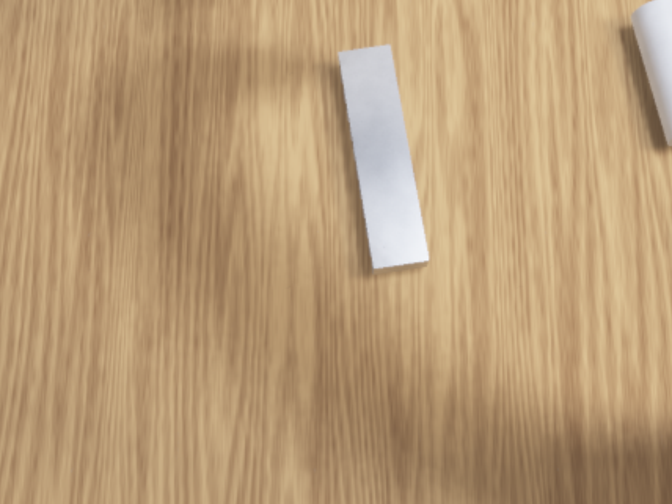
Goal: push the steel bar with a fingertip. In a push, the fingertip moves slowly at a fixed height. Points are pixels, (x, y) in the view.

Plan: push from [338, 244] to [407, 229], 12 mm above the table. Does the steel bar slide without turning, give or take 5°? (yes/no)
no
